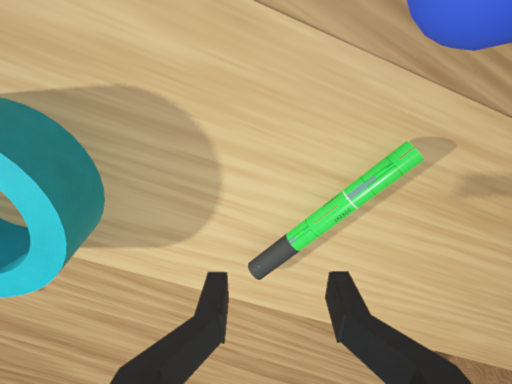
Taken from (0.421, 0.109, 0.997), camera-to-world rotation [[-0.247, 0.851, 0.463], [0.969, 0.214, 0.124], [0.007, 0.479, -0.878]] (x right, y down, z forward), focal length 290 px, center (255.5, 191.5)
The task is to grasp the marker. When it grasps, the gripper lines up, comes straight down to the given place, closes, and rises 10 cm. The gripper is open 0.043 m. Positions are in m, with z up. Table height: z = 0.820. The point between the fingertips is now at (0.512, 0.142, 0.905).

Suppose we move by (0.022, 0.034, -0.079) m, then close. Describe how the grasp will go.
It's held firmly, and lifts cleanly.
